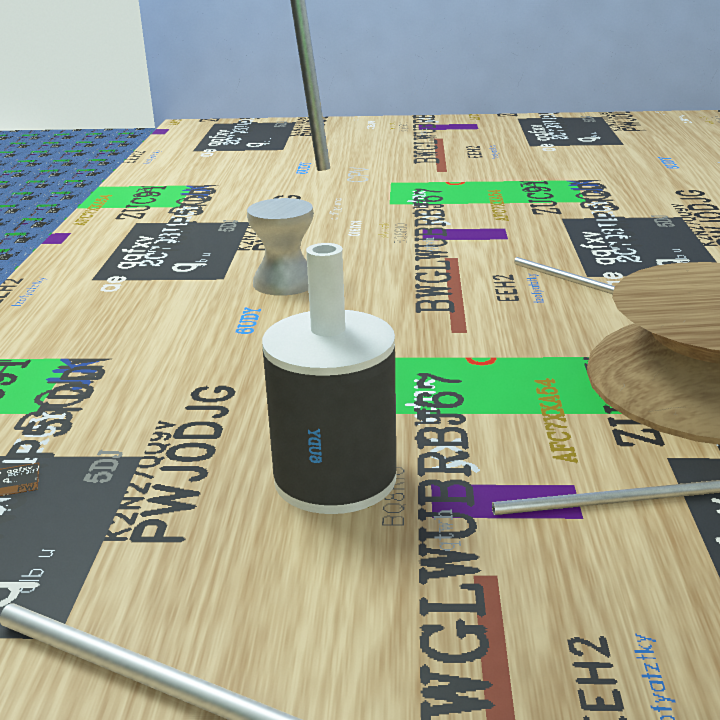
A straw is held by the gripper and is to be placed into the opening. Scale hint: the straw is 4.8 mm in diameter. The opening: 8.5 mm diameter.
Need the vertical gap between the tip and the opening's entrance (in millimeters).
28 mm
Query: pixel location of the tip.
(323,168)
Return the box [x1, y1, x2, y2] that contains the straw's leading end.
[316, 166, 330, 170]
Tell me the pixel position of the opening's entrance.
(324,249)
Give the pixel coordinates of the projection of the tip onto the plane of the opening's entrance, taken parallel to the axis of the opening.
(327,245)
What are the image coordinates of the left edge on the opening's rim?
(312,249)
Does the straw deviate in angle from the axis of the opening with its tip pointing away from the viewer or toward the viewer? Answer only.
toward
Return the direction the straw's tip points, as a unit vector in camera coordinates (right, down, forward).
[0.13, 0.89, 0.43]
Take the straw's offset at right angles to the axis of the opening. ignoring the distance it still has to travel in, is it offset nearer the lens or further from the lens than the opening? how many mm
further from the lens, 3 mm
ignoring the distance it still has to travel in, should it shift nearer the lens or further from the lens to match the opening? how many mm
nearer the lens, 3 mm
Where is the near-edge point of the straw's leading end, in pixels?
(323,170)
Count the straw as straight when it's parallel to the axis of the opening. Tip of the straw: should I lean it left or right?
Left.
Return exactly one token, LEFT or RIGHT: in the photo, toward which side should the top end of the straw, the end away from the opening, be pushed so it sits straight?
RIGHT
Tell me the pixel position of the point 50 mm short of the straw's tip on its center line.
(299,14)
